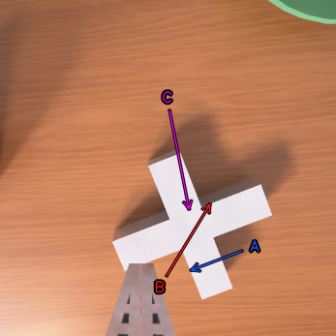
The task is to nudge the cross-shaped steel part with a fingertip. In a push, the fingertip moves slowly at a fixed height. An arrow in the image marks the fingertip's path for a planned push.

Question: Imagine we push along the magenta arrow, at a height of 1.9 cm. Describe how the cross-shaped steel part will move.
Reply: It slides along with almost no turn.
